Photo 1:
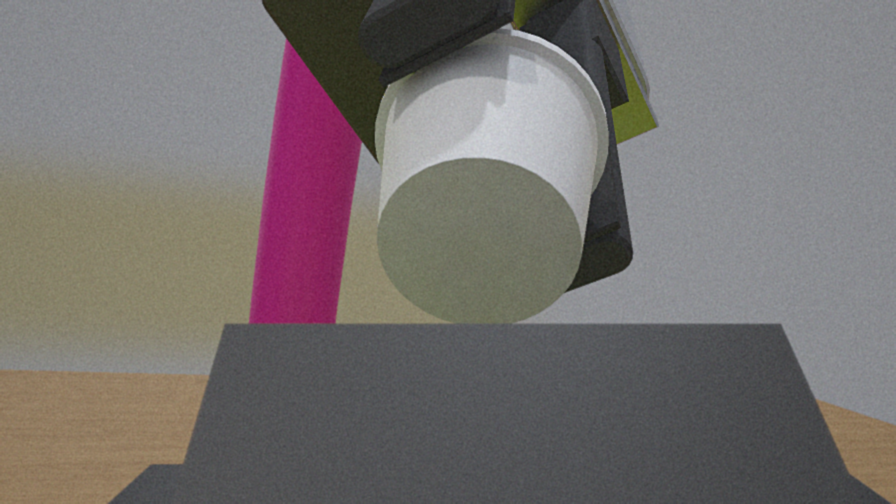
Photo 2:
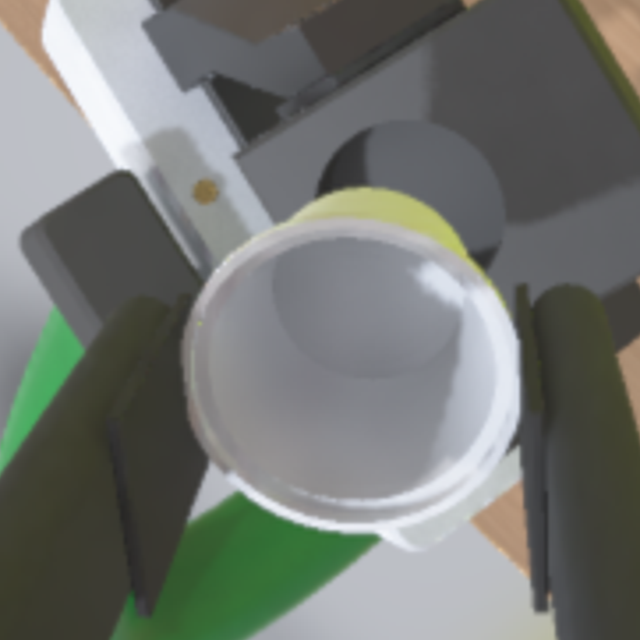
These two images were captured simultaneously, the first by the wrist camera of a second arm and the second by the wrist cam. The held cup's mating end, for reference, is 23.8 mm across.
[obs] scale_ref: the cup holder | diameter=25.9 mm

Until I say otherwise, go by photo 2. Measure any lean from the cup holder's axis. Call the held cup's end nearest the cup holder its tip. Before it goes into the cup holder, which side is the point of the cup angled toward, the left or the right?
It's angled toward the left.
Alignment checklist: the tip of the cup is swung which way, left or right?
left
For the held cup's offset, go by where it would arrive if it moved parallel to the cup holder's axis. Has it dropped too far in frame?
Yes
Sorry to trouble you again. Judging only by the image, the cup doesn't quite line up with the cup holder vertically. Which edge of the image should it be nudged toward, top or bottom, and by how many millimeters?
Top, 1.9 mm
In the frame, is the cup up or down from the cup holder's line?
It's down from the line in the frame.
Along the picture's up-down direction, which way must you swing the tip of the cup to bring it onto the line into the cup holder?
Downward
